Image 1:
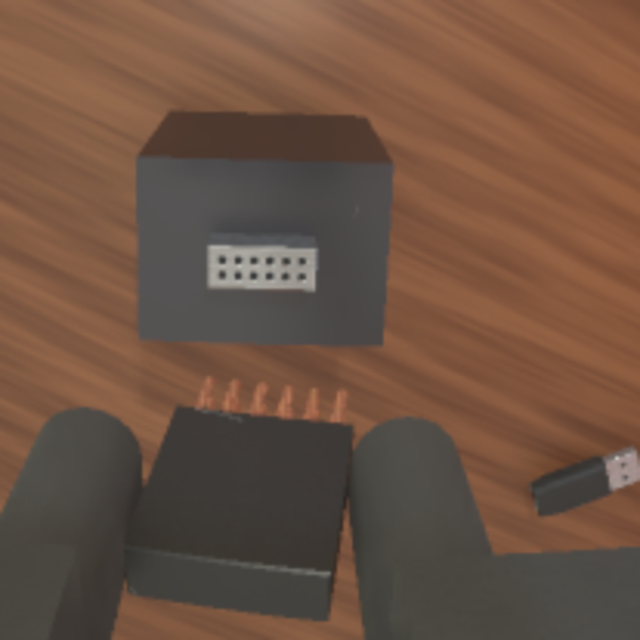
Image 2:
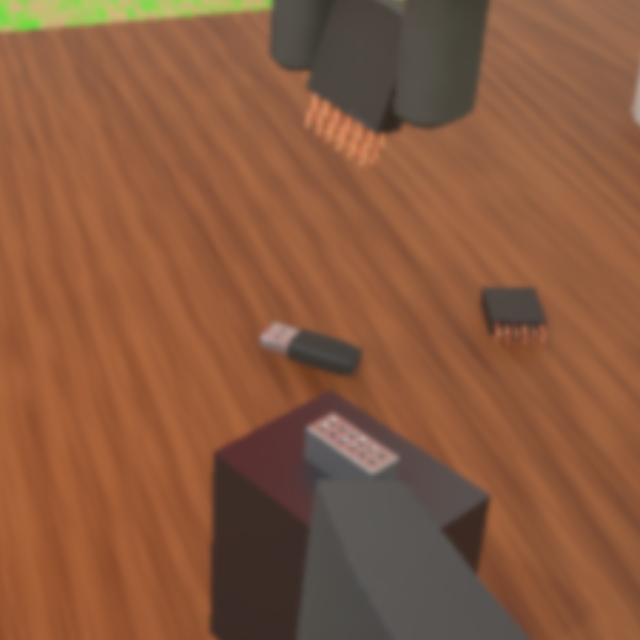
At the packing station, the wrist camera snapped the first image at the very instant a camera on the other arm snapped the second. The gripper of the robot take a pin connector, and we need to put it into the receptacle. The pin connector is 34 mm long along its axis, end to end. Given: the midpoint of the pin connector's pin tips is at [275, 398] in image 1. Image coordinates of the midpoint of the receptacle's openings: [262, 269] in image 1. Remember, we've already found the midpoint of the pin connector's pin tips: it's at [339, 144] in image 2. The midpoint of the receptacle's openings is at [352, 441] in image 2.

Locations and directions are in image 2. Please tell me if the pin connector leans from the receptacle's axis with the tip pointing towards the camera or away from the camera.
towards
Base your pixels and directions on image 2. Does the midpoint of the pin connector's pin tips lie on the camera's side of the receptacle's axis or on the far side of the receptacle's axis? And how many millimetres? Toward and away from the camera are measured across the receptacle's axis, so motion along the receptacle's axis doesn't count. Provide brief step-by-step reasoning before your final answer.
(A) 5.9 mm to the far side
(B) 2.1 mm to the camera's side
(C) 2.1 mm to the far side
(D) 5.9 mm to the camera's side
Image 2: tip at [339, 144], receptacle at [352, 441]
Image 1: tip at [275, 398], receptacle at [262, 269]
Let g be the gap along the axis, d the offset away from image 2's camera, and s the offset to the right in image 2
s ≈ -8.9 mm
In image 2 it looks 63.9 mm out along the axis: 0.78 g + 0.62 d + 0.01 s = 63.9
In image 1 it looks 2.5 mm across the axis (right is positive): 0.68 d - 0.73 s = 2.5
Solving: g = 86.7 mm, d = -5.9 mm
Answer: D
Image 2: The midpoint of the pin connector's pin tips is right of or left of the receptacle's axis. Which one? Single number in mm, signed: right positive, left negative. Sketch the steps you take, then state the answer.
Tip at [339, 144], receptacle at [352, 441]
Gap along the axis ≈ 86.6 mm
Pushed straight in, it lands at [316, 452]
Its miss has a component of 34.9 px left
Scale that way ≈ 3.92 px/mm
Offset = 34.9 / 3.92 = 8.9 mm
Answer: -8.9
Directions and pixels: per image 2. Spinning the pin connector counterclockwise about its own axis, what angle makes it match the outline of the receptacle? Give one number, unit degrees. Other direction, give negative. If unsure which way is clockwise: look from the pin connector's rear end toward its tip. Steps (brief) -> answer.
Across its tip, its midline runs from [312, 126] to [367, 164]
Matched to the receptacle, that would run from [312, 126] to [367, 164]
So it's rolled about 0°
Answer: 0
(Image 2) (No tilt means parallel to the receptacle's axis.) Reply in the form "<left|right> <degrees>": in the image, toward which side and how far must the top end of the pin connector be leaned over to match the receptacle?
left 14
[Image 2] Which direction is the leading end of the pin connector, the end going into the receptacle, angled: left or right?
left
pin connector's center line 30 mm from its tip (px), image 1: [231, 562]
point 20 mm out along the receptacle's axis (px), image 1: [260, 300]
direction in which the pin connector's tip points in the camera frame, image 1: [0.15, -0.40, 0.90]
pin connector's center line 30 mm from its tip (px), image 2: [384, 17]
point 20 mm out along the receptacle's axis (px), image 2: [358, 378]
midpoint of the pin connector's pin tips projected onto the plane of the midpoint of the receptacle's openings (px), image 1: [275, 224]
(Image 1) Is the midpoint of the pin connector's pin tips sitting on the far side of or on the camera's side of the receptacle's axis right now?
camera's side
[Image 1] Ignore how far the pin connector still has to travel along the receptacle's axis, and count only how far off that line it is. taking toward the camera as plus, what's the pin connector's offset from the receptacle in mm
+10.3 mm
